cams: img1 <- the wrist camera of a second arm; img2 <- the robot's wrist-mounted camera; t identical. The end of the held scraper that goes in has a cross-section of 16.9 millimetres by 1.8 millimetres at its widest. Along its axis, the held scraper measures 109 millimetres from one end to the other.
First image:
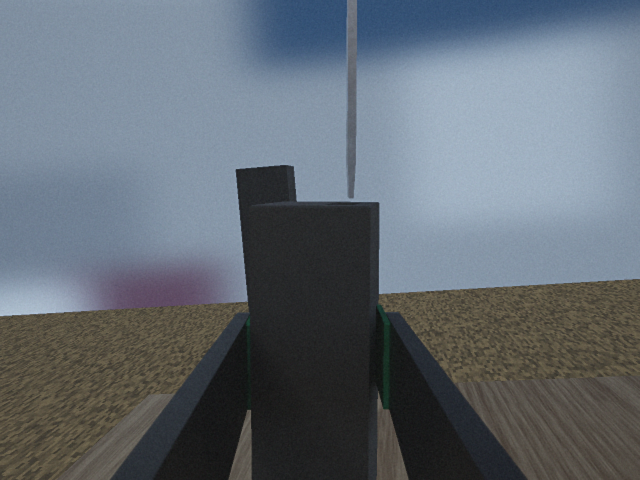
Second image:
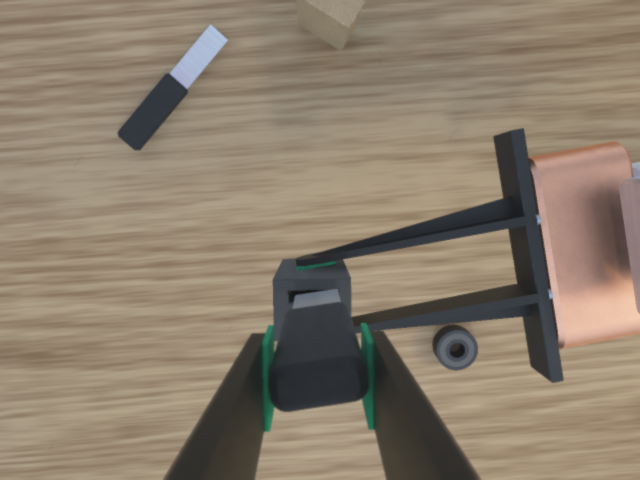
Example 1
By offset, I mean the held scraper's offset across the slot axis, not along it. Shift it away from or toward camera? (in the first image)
Away

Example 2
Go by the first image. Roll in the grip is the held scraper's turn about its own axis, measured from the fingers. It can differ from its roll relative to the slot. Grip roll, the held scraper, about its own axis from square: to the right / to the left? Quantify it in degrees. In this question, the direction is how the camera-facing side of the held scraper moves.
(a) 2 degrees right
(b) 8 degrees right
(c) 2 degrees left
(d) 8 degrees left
b

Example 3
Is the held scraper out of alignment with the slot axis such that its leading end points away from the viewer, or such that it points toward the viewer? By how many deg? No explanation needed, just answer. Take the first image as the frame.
0 degrees

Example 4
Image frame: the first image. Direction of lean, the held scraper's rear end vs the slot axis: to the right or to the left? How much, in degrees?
0 degrees

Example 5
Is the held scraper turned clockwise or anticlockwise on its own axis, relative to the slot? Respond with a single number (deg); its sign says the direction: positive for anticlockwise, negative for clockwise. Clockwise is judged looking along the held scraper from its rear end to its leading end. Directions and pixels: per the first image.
8

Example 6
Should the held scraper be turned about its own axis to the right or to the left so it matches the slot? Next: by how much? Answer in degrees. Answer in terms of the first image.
left, 8 degrees
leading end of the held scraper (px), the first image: (350, 197)
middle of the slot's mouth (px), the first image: (344, 203)
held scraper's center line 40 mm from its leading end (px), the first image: (351, 14)
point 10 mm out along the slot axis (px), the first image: (344, 159)
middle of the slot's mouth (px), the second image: (313, 296)
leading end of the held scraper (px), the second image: (316, 293)
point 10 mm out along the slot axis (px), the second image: (313, 301)
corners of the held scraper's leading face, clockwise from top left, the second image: (295, 295), (337, 288), (337, 291), (296, 297)
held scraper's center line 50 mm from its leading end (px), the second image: (317, 321)
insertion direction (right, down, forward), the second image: [-0.01, -0.07, 1.00]
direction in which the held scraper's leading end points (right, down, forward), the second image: [-0.01, -0.07, 1.00]
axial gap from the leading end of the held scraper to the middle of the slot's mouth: 1 mm
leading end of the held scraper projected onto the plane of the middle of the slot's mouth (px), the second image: (316, 292)
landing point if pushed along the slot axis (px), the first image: (350, 203)

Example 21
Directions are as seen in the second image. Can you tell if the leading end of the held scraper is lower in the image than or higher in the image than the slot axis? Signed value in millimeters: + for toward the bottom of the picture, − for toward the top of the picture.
-2

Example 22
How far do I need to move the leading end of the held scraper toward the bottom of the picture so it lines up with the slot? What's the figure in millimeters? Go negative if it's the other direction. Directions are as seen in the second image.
2
